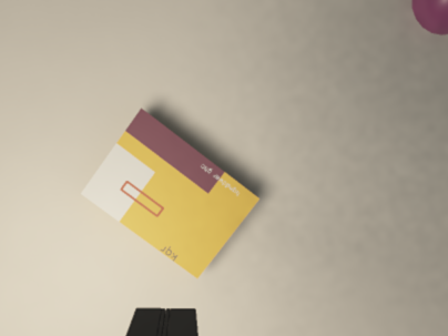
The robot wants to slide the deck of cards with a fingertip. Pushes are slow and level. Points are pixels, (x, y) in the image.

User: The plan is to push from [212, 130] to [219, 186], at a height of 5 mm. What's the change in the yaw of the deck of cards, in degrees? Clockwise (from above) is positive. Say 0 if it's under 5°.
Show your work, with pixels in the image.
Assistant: In the image, it goes mostly down.
The center of mass is at [171, 195].
The push's line passes right of the center of mass.
Pushing down, right of the center of mass, turns it clockwise.
Answer: 26
